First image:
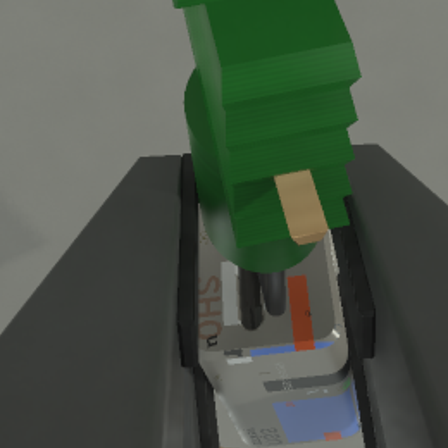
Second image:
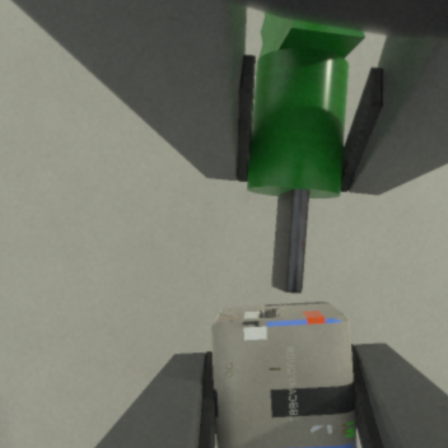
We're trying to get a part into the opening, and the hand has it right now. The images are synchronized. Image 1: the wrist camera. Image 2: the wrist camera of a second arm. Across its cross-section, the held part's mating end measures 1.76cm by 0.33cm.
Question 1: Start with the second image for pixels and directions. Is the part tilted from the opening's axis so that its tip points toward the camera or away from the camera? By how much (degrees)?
0 degrees
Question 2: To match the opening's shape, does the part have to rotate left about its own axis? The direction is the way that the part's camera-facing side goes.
Yes
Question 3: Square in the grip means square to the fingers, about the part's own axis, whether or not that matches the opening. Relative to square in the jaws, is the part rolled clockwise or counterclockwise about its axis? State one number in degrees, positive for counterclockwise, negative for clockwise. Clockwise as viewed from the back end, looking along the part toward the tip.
9
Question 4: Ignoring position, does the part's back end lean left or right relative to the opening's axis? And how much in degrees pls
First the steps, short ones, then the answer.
Tip at (285, 289)
50 mm back along its center line: (304, 41)
If it were straight, that would be at (271, 41)
The difference has a component of 32.2 px right
At about 4.96 px/mm, that's 32.2 / 4.96 = 6.5 mm
Its back end leans asin(6.5 / 50) = 7° that way, so its tip points left
Answer: Right, 7 degrees
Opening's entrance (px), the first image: (248, 276)
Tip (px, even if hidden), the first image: (265, 267)
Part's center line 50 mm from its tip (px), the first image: (253, 75)
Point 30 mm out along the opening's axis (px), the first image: (212, 183)
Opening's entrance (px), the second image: (268, 312)
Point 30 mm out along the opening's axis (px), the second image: (260, 162)
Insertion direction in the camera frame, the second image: [0.05, 1.00, -0.05]
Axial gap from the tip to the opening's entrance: 4.4 mm
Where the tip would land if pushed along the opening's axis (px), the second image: (286, 312)
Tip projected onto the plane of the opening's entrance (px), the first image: (269, 279)
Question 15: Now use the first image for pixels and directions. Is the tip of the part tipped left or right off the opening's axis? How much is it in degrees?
Left, 7 degrees
